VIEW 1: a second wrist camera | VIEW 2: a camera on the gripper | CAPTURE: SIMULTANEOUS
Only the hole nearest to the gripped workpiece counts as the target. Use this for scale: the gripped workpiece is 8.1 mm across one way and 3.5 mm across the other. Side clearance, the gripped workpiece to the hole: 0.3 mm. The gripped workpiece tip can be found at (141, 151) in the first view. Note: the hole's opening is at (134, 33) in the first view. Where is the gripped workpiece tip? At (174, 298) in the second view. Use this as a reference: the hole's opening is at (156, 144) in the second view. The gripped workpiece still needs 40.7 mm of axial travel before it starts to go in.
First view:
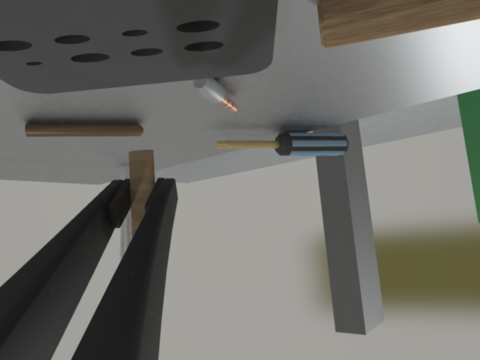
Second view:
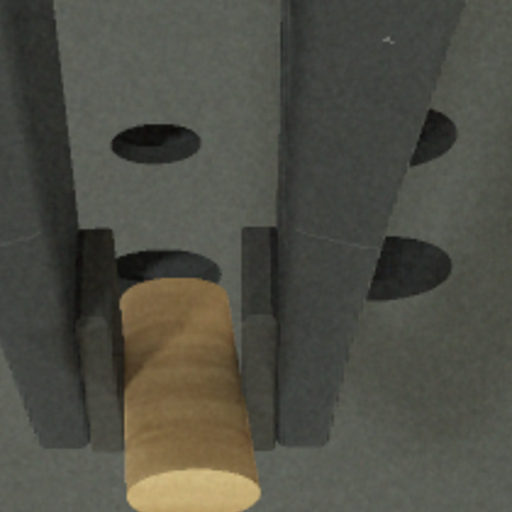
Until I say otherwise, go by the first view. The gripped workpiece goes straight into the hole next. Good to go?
Yes. It's lined up and straight, so push it straight in.
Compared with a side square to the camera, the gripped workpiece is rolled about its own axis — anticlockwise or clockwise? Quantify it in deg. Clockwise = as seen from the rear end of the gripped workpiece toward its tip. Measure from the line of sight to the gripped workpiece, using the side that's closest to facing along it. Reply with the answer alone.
17 degrees anticlockwise
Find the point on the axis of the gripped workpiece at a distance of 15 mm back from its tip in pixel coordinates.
(143, 197)
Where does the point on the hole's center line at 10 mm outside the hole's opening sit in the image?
(136, 61)
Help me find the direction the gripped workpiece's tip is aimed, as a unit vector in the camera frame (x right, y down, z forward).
[-0.08, -0.99, 0.13]
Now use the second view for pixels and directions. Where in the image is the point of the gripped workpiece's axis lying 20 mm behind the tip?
(185, 408)
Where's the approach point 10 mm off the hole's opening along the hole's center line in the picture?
(159, 176)
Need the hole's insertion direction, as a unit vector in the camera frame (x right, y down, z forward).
[-0.03, -0.40, 0.92]
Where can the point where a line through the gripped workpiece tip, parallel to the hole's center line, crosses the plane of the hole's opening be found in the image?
(157, 143)
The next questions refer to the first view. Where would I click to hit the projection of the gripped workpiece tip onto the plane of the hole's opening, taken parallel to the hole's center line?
(135, 33)
